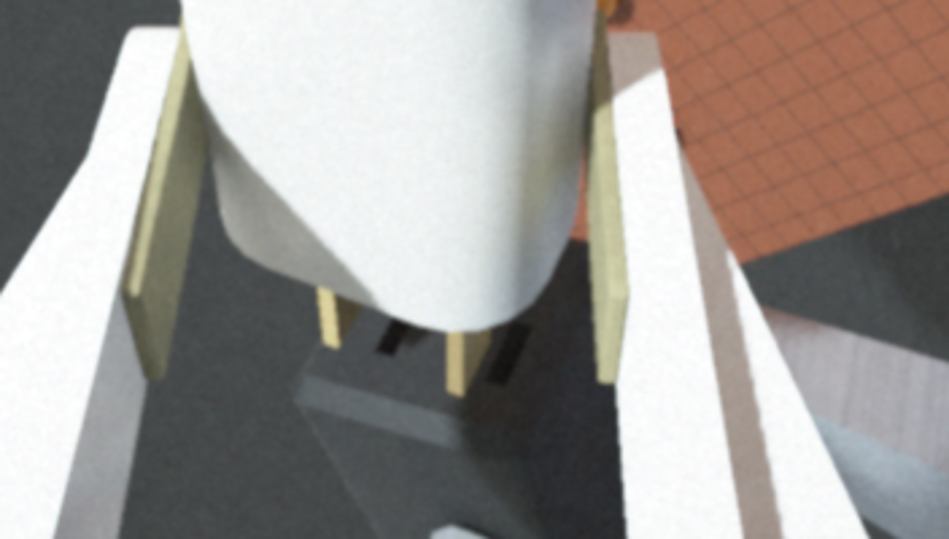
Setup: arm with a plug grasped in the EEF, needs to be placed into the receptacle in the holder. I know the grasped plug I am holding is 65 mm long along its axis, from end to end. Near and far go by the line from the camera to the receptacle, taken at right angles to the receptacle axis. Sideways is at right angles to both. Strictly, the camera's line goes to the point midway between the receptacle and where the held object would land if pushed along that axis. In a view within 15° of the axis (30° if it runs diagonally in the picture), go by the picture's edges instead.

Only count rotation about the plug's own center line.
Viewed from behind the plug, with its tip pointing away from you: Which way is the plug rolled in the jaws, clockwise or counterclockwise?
Clockwise

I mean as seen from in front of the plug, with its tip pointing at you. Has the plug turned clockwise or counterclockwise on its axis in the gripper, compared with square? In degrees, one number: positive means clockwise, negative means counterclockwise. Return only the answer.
-23
